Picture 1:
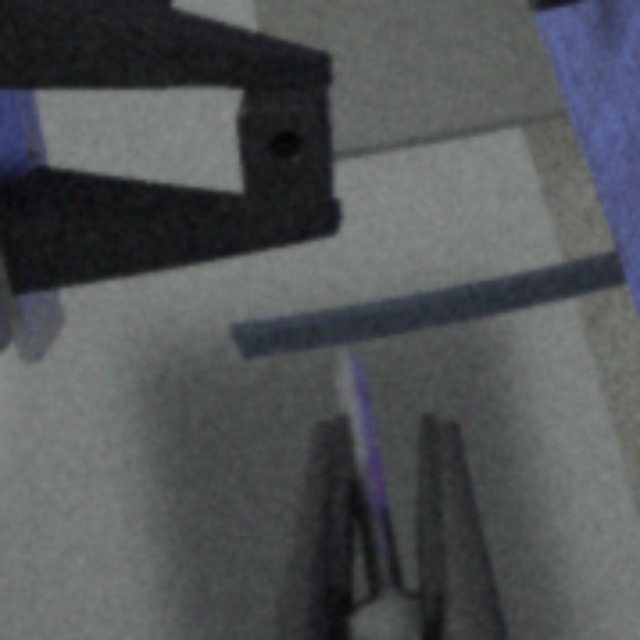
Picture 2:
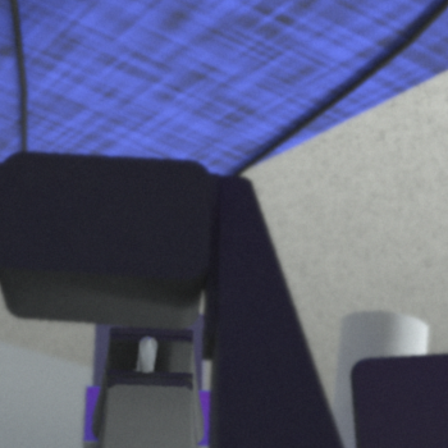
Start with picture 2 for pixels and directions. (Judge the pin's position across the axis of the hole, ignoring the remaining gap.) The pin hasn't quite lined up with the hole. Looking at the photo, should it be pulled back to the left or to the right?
It should be pulled back to the left.
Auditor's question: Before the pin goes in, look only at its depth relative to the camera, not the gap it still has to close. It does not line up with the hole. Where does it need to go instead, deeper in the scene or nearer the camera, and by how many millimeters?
Nearer the camera, 10.4 mm
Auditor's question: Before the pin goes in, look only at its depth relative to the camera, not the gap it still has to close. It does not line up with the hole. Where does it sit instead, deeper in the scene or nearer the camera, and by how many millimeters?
Deeper in the scene, 10.4 mm
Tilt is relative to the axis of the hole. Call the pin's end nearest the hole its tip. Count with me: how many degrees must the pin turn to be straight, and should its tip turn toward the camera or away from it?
6 degrees, away from the camera.
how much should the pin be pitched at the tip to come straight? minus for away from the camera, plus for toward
-6°
